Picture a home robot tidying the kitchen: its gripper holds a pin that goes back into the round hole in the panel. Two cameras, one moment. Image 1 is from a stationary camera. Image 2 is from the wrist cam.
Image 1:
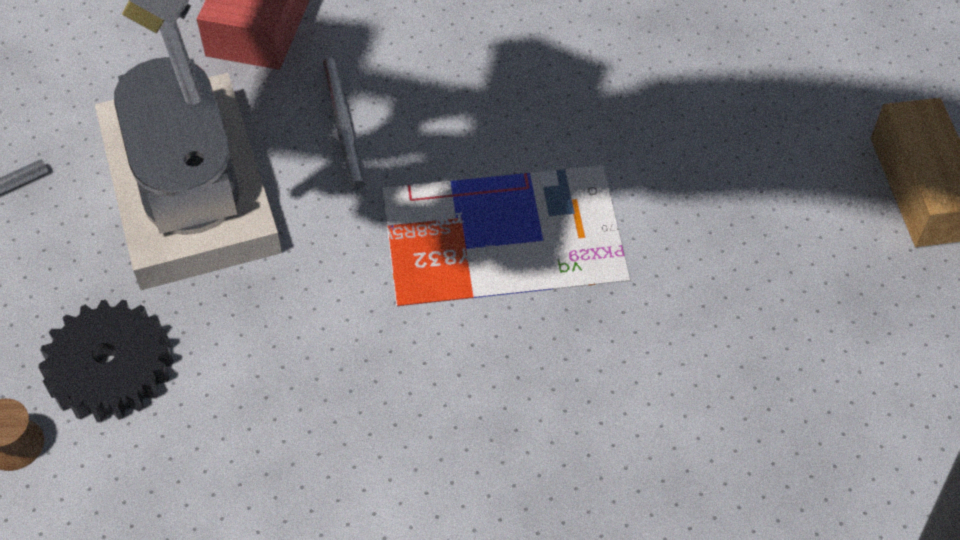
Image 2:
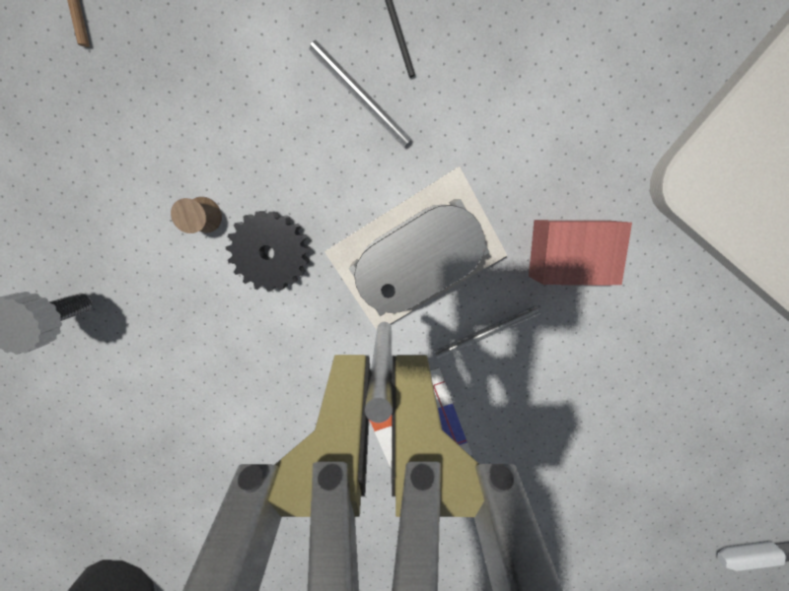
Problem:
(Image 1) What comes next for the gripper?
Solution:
Swing the pin's rear end 4° right and 3° towards the camera, pivoting on its tip. Move the pin 5 mm left and 4 mm away from the camera. Then slide it straight in.
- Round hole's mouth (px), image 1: (194, 158)
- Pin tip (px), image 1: (193, 98)
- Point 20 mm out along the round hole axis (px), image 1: (183, 121)
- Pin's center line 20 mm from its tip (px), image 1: (178, 54)
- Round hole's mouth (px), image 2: (388, 291)
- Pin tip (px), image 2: (384, 328)
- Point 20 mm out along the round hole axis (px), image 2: (387, 302)
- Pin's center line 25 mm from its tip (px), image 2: (382, 349)
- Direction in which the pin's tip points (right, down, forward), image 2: [-0.01, -0.18, 0.98]
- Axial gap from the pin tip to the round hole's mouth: 35 mm
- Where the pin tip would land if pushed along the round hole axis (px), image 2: (386, 304)
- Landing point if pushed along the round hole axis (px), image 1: (210, 164)
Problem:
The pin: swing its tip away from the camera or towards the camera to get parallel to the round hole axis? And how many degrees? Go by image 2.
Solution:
5° towards
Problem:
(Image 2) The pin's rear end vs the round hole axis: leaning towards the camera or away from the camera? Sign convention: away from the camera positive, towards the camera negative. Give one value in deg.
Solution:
-5
